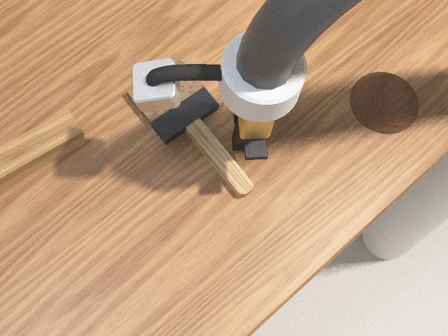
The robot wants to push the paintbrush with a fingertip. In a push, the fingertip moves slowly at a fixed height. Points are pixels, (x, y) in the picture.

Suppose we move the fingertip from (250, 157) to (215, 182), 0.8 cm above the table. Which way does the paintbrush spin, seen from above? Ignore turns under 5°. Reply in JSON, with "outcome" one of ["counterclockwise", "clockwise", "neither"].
{"outcome": "clockwise"}

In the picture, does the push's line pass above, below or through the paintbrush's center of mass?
Below it

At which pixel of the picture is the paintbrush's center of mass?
(186, 118)

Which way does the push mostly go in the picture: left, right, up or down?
left
